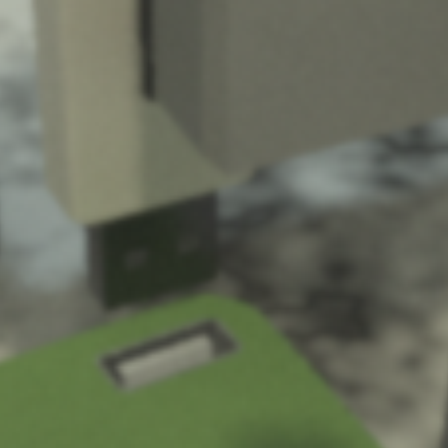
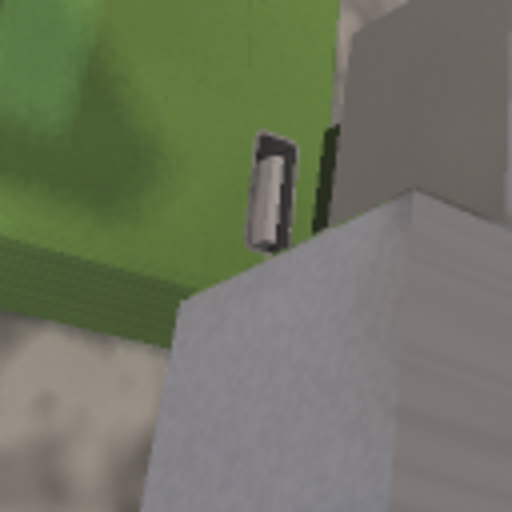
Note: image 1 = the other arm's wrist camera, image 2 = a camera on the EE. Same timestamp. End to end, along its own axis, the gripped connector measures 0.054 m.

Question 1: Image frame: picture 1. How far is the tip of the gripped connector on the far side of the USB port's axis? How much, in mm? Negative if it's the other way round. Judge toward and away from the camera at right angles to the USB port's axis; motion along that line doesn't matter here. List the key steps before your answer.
Picture 1: tip at [153, 284], USB port at [169, 354]
Picture 2: tip at [332, 188], USB port at [272, 193]
Let g be the gap along the axis, d the offset away from picture 1's camera, and s the offset to the right in picture 1
s ≈ -1.3 mm
In picture 1 it looks 6.8 mm out along the axis: 0.76 g + 0.65 d = 6.8
In picture 2 it looks 2.5 mm across the axis (down is positive): 0.9 d + 0.43 s = 2.5
Solving: g = 6.0 mm, d = 3.4 mm
Answer: 3.4
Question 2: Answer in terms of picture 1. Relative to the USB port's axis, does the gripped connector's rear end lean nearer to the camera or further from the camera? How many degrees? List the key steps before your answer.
Tip at [153, 284]
20 mm back along its center line: [148, 111]
If it were straight, that would be at [148, 111]
The difference has a component of 0.0 px further from the camera
At about 6.23 px/mm, that's 0.0 / 6.23 = 0.0 mm
Its rear end leans asin(0.0 / 20) = 0° that way
Answer: 0°
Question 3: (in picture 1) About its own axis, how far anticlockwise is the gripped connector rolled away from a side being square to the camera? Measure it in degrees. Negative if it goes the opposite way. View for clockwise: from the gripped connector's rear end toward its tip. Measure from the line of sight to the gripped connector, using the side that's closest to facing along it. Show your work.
Across its tip, its midline runs from [95, 301] to [210, 267]
Square to the camera, that would run from [90, 285] to [216, 283]
So it's rolled about 24° anticlockwise
Answer: 24
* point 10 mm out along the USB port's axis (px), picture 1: [167, 273]
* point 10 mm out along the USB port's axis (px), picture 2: [329, 163]
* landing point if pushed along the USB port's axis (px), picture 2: [298, 205]
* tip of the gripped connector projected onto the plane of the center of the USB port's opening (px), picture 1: [155, 331]
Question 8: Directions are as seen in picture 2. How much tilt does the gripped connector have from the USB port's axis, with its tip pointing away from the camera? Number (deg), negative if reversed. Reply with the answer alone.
0
